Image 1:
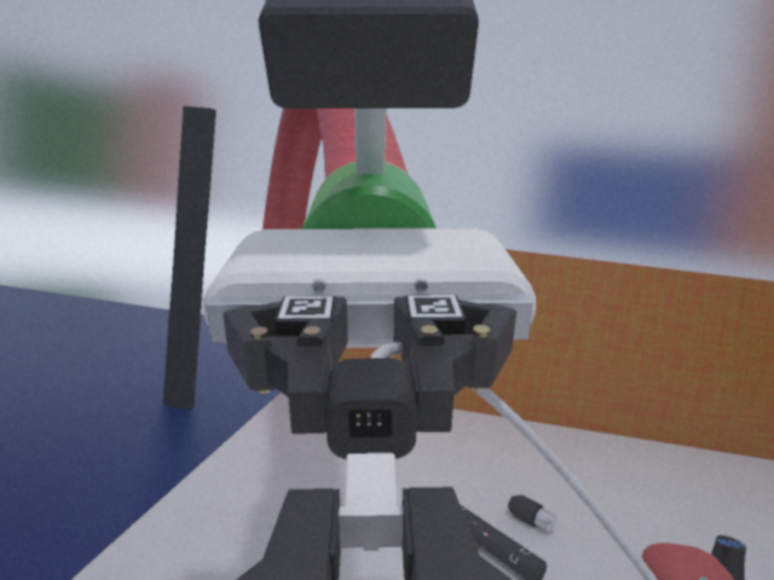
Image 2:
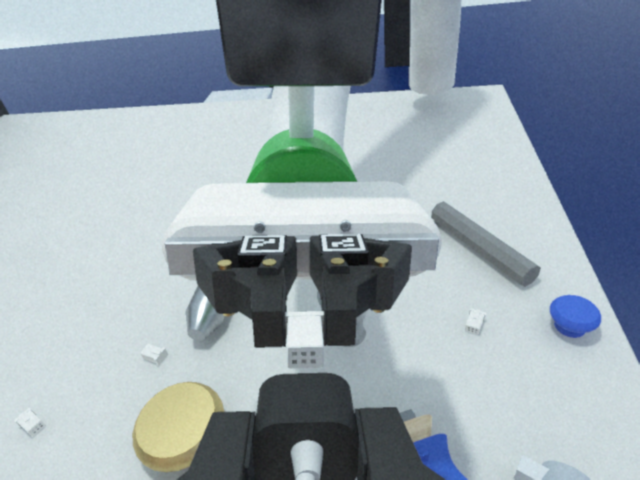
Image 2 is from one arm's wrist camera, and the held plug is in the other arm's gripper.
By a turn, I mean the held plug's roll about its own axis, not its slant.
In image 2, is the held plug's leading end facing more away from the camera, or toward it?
toward
